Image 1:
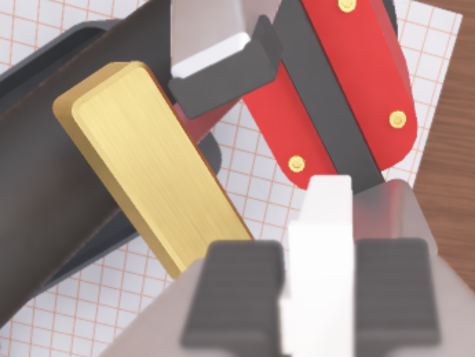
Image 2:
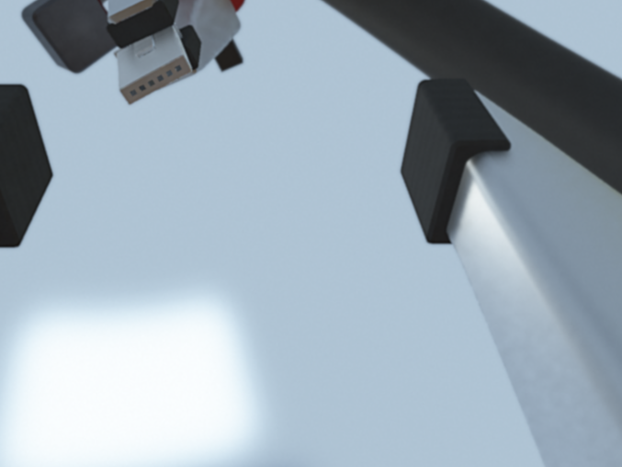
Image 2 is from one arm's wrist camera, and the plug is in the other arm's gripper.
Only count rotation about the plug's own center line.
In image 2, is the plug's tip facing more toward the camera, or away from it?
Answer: Toward
